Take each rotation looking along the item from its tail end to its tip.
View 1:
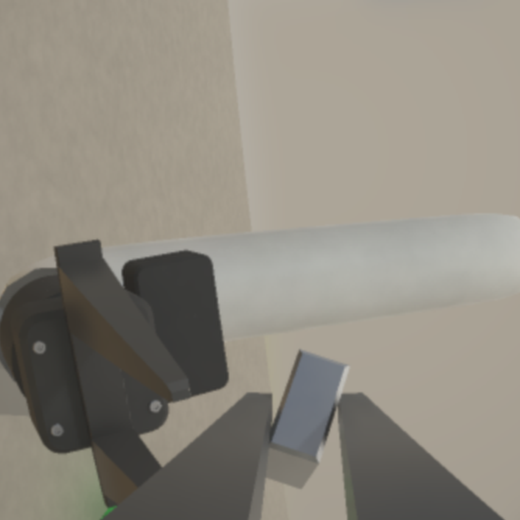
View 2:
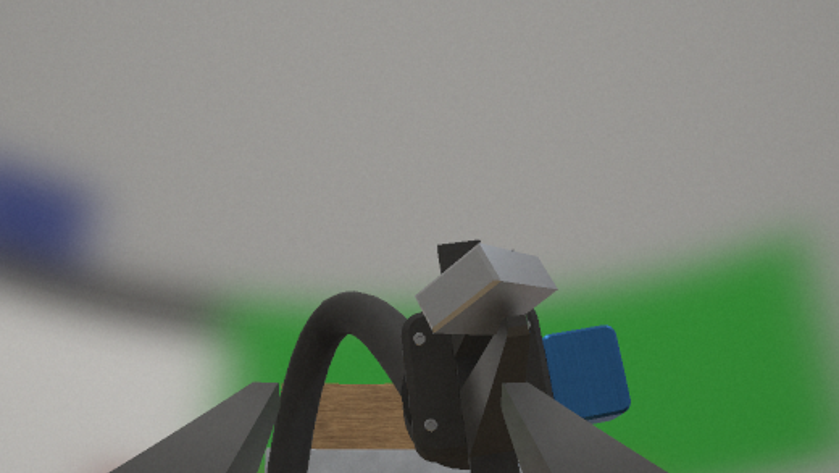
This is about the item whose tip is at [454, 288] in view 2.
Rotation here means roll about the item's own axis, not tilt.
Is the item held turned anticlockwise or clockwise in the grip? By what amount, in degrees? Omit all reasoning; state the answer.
17.4° clockwise
